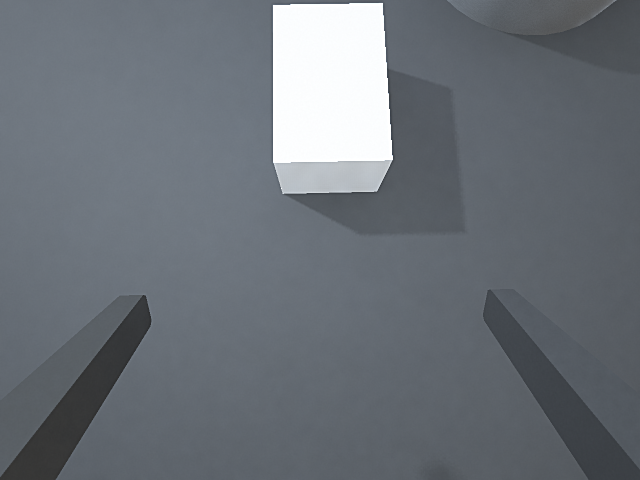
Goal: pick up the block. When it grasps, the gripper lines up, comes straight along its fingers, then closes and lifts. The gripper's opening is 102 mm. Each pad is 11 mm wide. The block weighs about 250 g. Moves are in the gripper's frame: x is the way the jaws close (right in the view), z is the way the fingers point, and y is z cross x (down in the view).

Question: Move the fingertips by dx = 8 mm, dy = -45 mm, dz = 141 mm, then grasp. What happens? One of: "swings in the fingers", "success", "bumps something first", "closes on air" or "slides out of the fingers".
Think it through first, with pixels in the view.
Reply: Open fingertips: (242, 107) and (414, 105)
Their height above the table: 25 mm
Way in: clear.
The fingers overlap it by 36 mm from their tips.
Width at the pads: 59 mm
Once gripped, the pads press on it head-on.
Weight: about 250 g
Center of mass: (328, 105)
The pads can hold that.
Answer: success

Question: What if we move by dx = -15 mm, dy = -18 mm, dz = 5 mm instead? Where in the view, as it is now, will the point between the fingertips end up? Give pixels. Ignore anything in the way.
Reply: (265, 245)

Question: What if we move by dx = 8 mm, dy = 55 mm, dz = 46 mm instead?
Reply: (334, 347)

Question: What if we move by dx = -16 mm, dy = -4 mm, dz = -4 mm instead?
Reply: (262, 303)

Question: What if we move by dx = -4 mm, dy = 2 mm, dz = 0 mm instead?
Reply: (305, 312)
